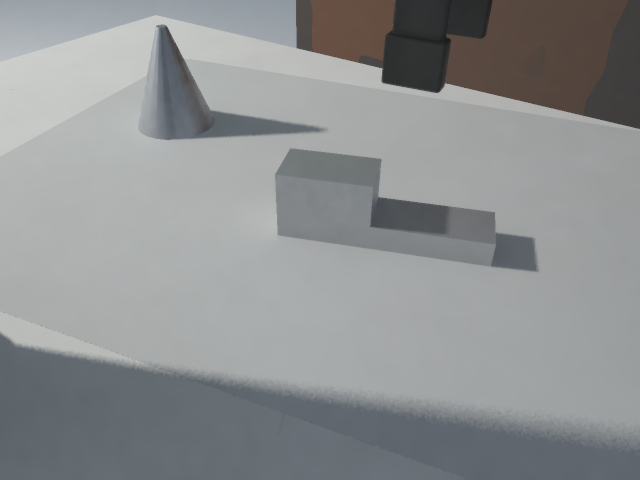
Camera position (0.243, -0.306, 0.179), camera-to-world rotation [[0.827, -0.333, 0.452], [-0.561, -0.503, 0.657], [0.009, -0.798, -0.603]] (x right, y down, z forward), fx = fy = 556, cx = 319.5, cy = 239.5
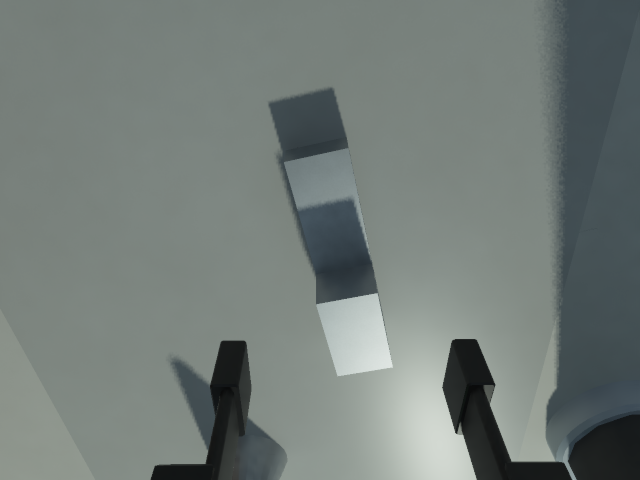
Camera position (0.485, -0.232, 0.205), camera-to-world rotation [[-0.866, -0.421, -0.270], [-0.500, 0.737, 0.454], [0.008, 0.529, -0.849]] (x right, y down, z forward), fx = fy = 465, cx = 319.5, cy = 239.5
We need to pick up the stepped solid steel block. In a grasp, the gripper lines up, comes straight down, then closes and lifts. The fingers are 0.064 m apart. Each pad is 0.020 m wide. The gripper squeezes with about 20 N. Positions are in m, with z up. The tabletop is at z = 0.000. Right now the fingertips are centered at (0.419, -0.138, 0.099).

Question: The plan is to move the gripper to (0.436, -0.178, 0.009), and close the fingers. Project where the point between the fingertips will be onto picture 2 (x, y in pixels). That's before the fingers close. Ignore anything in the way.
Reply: (350, 143)

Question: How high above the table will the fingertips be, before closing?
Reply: 0.009 m

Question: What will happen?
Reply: It swings in the fingers, since they grip too far from its center of mass.
